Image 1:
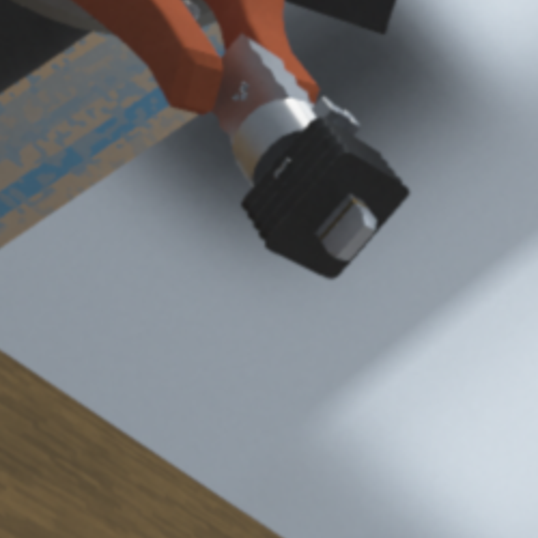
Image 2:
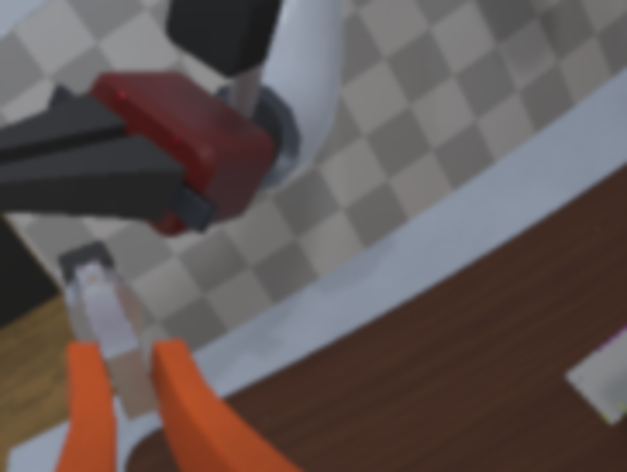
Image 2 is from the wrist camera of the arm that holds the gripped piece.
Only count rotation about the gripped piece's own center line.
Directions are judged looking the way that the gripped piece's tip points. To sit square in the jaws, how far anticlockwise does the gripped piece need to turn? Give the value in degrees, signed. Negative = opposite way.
-20

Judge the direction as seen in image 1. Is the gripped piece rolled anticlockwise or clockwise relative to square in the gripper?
clockwise

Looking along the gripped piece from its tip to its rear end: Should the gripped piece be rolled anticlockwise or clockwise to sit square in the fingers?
anticlockwise
